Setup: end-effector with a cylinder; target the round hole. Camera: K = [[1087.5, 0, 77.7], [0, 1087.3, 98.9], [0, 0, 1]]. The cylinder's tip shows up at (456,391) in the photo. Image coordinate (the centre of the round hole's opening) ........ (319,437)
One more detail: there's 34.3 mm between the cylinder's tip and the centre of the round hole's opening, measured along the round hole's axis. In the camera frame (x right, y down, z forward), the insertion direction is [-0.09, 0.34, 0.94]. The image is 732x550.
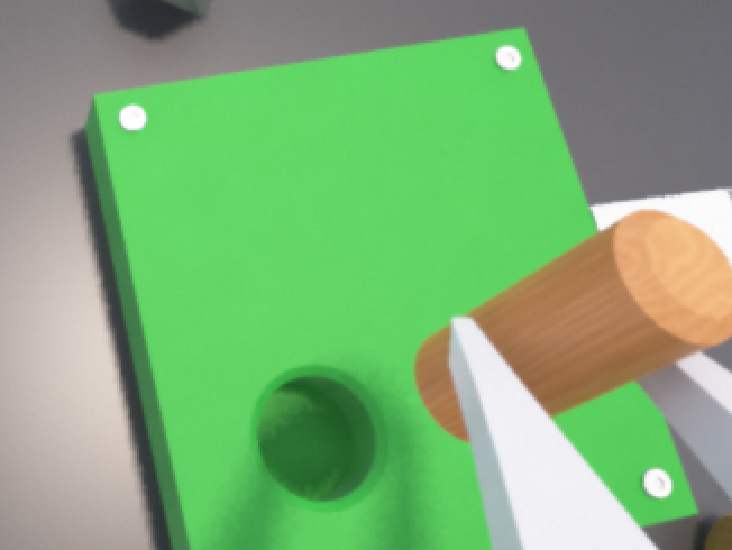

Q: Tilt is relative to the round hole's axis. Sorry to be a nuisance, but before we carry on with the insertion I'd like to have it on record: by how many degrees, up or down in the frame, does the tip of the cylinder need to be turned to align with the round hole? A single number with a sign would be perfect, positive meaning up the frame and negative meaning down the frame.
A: +10°
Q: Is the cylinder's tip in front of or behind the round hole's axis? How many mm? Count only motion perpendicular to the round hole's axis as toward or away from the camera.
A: Behind, 8 mm
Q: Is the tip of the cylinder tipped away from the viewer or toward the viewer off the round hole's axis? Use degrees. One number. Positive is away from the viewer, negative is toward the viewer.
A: -16
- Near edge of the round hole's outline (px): (261,449)
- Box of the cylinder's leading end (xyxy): [419, 350, 492, 433]
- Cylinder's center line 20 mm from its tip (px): (560,336)
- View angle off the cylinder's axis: 41 degrees
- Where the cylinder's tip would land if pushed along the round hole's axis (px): (366,411)
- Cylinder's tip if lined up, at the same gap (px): (400,422)
